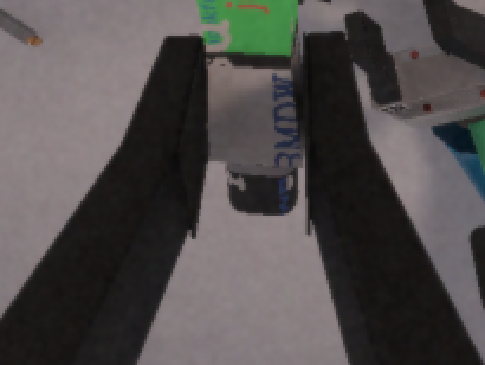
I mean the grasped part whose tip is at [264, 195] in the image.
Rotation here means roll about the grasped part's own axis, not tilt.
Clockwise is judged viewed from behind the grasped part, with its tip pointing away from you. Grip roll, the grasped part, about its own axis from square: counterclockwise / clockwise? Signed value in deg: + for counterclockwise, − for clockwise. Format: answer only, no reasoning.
-6
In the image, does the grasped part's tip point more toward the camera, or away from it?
away
